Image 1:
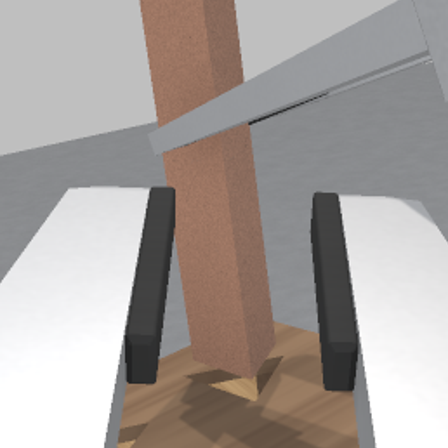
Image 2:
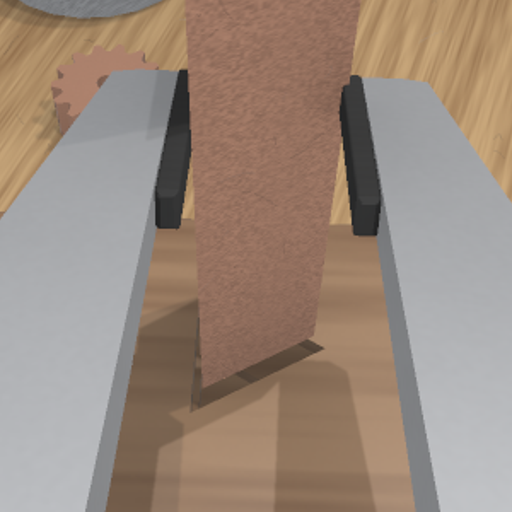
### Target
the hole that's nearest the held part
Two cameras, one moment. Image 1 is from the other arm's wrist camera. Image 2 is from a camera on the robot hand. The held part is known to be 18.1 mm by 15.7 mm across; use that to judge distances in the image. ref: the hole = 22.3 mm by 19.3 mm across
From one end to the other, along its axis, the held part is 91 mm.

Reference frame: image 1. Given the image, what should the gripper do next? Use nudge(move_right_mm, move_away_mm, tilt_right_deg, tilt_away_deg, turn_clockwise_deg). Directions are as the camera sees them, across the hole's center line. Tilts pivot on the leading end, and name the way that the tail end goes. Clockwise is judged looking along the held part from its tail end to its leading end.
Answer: nudge(-0.4, -0.3, 0, 0, 0)
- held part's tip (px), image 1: [240, 360]
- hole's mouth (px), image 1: [240, 377]
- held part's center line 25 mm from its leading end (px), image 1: [225, 246]
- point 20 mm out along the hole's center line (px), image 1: [228, 287]
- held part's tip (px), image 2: [242, 333]
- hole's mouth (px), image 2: [238, 345]
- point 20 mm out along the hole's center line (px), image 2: [240, 270]
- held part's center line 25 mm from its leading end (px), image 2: [244, 232]
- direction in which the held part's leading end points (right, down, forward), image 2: [-0.02, 0.63, 0.78]
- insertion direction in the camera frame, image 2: [-0.02, 0.63, 0.78]
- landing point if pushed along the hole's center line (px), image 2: [241, 345]
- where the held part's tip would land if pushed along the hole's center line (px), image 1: [242, 376]
